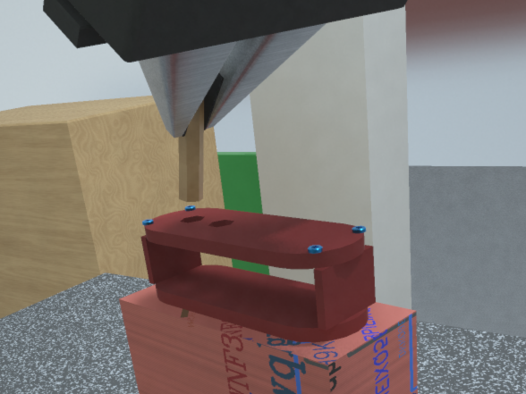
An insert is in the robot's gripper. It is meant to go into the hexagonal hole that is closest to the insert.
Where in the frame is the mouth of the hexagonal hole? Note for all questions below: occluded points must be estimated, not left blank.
[192, 219]
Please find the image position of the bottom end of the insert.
[191, 198]
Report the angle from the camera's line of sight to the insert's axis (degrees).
75
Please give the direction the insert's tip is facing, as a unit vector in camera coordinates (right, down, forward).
[-0.03, 0.90, 0.44]
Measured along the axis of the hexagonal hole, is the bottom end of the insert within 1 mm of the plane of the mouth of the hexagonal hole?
no
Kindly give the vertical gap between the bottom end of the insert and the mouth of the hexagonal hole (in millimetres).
7.2
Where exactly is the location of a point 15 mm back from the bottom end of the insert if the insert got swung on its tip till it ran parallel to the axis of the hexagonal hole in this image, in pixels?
[184, 157]
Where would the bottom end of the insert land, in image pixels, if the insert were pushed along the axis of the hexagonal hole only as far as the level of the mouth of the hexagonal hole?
[194, 218]
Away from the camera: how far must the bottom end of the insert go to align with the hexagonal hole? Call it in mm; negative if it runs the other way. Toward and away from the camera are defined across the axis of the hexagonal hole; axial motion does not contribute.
-1.1
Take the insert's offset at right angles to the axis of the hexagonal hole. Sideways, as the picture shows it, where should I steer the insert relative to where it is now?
Further left
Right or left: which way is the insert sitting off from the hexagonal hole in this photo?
right
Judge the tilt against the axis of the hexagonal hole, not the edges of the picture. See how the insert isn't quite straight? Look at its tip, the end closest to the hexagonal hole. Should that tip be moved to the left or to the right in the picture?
Right
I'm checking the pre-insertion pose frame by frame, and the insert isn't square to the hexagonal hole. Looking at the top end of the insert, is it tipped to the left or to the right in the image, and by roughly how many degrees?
To the right, about 9°
